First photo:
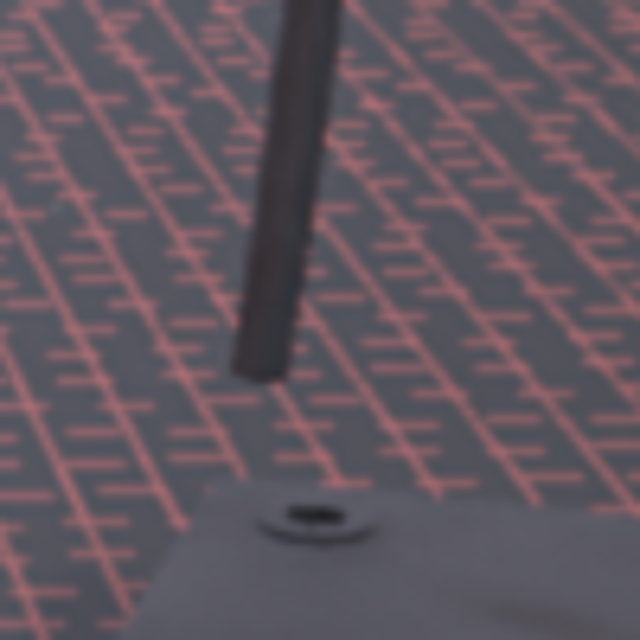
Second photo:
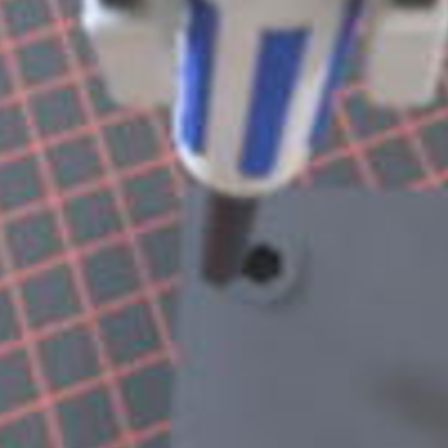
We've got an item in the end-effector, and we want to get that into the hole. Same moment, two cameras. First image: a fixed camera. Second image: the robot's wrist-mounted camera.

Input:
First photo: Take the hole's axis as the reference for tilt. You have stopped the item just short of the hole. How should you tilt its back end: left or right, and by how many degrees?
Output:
Left, 5°
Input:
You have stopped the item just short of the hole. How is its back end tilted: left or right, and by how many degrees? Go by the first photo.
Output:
Right, 5°
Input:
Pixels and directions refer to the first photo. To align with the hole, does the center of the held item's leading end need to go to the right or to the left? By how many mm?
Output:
7 mm right
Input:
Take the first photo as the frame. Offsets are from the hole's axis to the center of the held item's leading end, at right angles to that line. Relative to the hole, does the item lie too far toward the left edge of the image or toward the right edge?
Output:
It lies too far toward the left edge.
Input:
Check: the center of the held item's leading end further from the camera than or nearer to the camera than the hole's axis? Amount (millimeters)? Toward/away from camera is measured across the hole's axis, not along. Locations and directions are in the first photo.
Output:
4 mm nearer
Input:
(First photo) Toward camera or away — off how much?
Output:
4 mm toward the camera.
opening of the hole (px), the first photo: [315, 515]
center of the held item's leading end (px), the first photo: [260, 376]
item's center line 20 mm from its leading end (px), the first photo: [284, 202]
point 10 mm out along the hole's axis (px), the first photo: [319, 431]
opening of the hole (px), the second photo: [261, 263]
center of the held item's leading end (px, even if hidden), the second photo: [220, 266]
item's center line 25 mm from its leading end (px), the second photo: [229, 214]
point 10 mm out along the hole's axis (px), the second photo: [260, 247]
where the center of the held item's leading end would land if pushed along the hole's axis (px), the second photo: [224, 293]
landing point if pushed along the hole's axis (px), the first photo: [254, 524]
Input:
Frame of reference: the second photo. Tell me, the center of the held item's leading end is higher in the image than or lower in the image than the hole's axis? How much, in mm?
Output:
5 mm lower
